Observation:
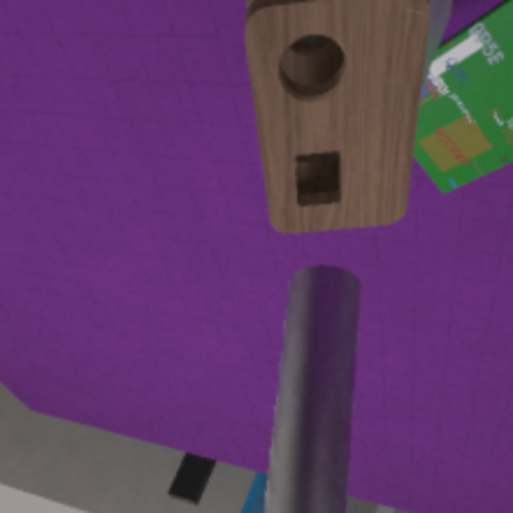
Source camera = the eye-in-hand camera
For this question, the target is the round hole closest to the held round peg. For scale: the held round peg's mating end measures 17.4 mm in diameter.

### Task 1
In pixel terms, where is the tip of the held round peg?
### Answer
(324, 286)
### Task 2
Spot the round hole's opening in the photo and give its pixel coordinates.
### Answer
(313, 69)
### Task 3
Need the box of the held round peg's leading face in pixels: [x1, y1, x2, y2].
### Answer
[289, 265, 360, 305]
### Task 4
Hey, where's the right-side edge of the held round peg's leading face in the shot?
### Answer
(361, 287)
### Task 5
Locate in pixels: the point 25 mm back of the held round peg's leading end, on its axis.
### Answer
(316, 380)
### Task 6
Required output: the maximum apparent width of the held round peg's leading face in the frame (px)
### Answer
72 px
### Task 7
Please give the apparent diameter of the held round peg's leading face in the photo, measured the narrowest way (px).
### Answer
40 px
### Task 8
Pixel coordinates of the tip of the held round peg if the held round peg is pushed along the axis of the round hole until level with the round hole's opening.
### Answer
(312, 90)
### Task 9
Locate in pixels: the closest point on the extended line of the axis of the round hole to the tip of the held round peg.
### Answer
(326, 267)
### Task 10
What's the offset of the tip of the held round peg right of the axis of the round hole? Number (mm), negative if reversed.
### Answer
-1
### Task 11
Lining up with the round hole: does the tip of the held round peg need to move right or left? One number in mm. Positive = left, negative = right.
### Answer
-1
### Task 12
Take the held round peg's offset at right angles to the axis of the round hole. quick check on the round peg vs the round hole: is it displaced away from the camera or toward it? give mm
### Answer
away from the camera, 7 mm
